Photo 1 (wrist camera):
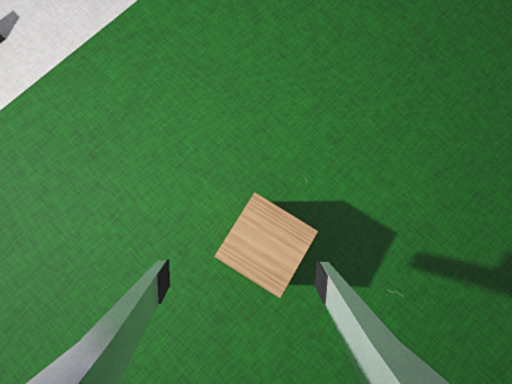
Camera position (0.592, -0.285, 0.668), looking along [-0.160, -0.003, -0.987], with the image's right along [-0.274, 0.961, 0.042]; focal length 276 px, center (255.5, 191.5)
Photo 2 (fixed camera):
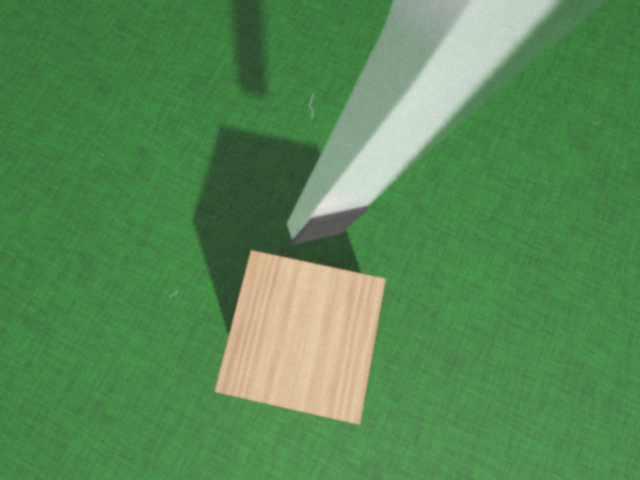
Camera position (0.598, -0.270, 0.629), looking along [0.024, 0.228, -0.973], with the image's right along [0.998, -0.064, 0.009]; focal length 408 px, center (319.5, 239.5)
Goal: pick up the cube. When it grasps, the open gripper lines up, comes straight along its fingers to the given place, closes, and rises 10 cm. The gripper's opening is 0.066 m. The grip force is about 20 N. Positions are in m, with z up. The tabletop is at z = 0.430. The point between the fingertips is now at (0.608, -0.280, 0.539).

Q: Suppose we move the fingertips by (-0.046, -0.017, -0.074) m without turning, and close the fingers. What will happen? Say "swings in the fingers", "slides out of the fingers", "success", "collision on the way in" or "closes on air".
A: slides out of the fingers

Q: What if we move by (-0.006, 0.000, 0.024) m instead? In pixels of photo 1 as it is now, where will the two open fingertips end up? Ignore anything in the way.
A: (157, 265) and (335, 266)

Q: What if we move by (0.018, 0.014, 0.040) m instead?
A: (160, 362) and (379, 361)

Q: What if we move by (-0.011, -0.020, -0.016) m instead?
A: (147, 236) and (276, 237)

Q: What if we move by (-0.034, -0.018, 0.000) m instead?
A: (155, 190) and (295, 192)

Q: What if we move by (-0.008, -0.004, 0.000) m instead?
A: (166, 252) and (311, 254)

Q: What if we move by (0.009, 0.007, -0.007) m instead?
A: (182, 293) and (322, 293)

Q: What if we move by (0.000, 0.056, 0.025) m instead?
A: (301, 325) and (479, 325)
